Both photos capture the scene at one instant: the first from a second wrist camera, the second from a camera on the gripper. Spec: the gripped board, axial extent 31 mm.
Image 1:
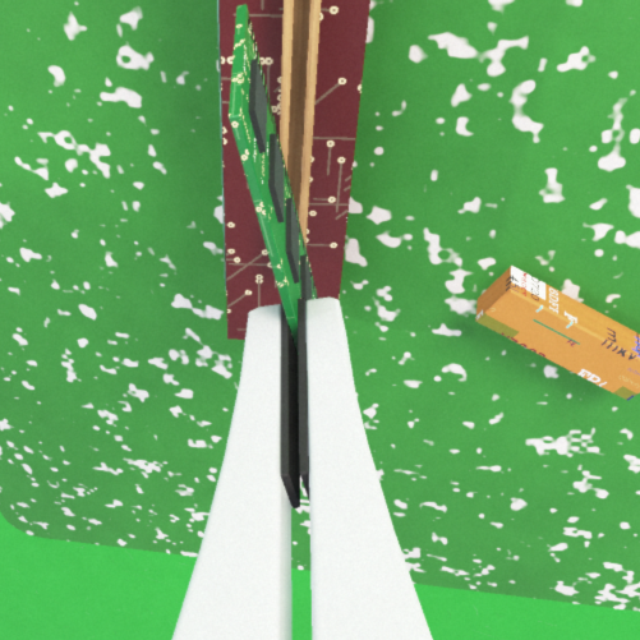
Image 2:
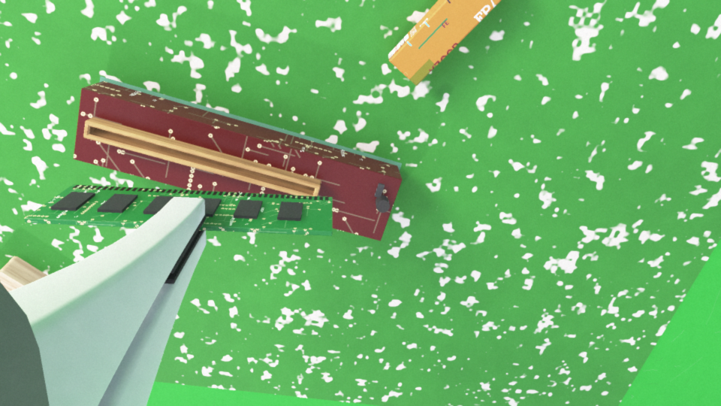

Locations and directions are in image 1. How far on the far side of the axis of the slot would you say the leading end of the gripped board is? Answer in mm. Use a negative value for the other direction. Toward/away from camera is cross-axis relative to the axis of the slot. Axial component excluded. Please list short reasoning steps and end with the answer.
Image 1: leading end at (295,221), slot at (297,102)
Image 2: leading end at (205,192), slot at (204,162)
Let g be the gap along the axis, d the offset away from image 1's camera, and s the offset to the right in image 1
s ≈ -0.3 mm
In image 1 it looks 22.7 mm out along the axis: 0.52 g + 0.85 d = 22.7
In image 2 it looks 8.5 mm out along the axis: 0.38 g - 0.44 d - 0.82 s = 8.5
Solving: g = 30.8 mm, d = 7.9 mm
Answer: +7.9

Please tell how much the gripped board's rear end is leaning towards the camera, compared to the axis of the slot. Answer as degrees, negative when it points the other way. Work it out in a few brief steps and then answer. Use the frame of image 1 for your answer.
Leading end at (295,221)
30 mm back along its center line: (296,332)
If it were straight, that would be at (294,330)
The difference has a component of 2.1 px away from the camera
At about 3.95 px/mm, that's 2.1 / 3.95 = 0.5 mm
Its rear end leans asin(0.5 / 30) = 1° that way, so its leading end points towards the camera
Answer: -1

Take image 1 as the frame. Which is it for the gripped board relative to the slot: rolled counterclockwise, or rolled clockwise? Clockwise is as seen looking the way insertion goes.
Counterclockwise

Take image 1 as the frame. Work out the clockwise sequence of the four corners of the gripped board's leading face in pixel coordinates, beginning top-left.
(240,18), (249,16), (333,361), (326,362)

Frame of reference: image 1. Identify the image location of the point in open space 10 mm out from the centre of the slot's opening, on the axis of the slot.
(297,128)

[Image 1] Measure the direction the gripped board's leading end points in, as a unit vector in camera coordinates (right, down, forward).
[0.03, -0.74, 0.67]

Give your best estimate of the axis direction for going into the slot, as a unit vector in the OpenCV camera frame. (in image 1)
[0.04, -0.73, 0.68]

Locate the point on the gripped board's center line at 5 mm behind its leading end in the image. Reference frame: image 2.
(201,197)

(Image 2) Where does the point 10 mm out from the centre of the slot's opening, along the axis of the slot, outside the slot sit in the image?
(198,169)

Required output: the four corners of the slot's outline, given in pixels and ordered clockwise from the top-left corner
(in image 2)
(91,127), (313,188), (311,195), (90,134)

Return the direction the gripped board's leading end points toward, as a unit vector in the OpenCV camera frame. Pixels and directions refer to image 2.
[-0.05, -0.35, 0.93]

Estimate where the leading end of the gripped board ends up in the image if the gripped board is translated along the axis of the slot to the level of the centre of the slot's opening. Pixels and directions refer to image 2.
(223,167)

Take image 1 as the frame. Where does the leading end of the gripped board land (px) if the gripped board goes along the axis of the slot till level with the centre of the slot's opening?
(295,133)
